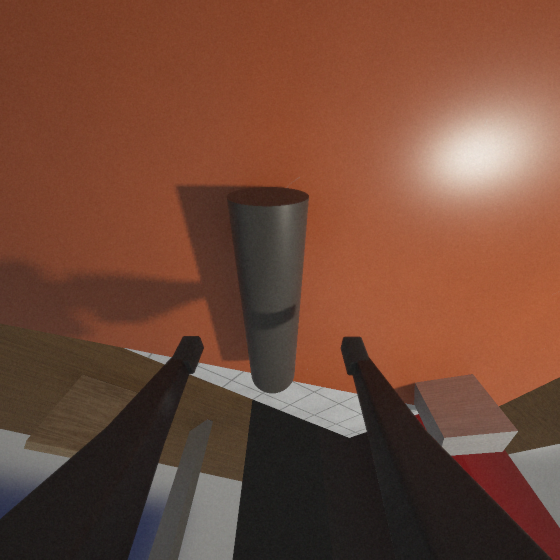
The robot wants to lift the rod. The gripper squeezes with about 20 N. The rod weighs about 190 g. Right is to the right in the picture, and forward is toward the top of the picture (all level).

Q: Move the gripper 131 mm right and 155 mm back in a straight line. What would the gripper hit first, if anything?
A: Nothing
